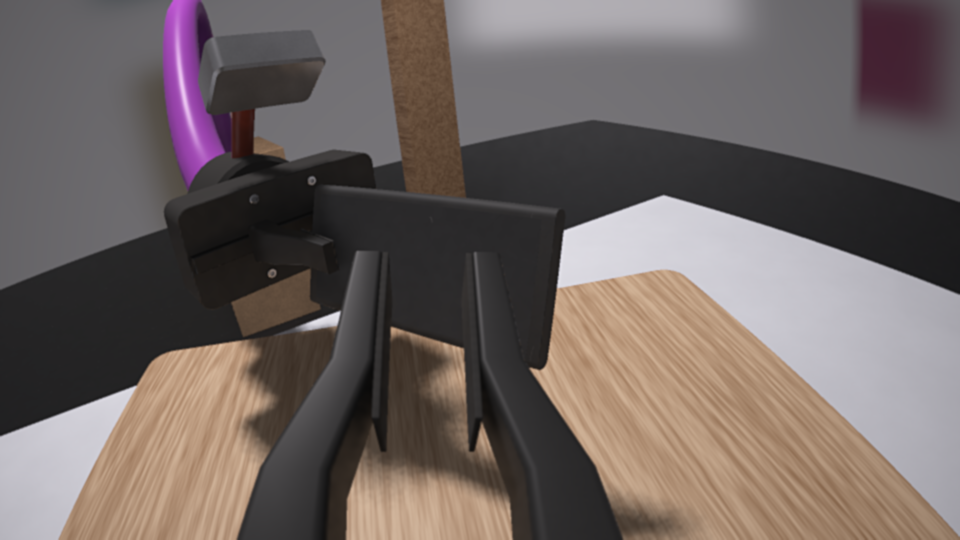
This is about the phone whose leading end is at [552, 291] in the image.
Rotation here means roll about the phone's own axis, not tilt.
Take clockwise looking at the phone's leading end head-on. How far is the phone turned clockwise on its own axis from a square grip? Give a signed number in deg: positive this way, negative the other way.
18.5
